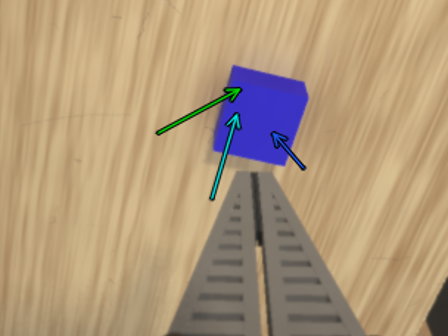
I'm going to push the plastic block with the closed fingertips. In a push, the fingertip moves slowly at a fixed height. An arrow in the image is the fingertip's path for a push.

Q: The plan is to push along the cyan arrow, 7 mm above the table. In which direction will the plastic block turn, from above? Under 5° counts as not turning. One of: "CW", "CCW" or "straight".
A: CW
